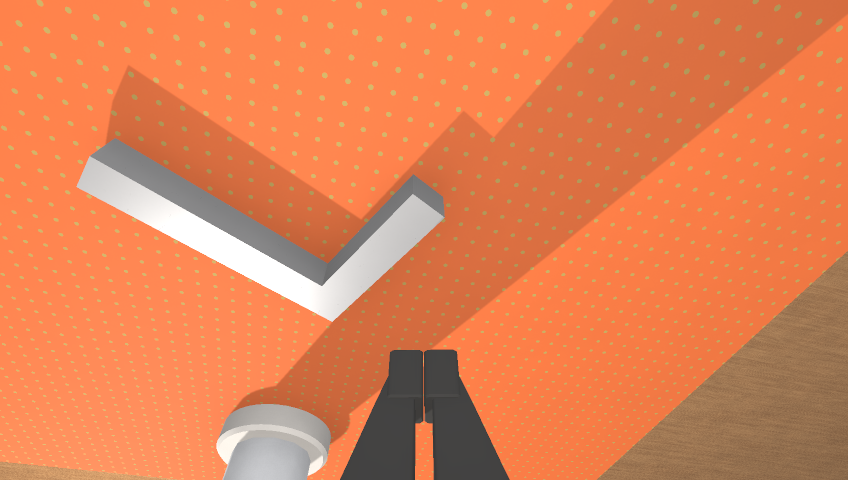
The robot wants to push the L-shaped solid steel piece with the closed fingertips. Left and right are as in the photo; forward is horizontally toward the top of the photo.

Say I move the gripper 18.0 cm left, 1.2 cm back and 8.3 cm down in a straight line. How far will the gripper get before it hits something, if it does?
All the way
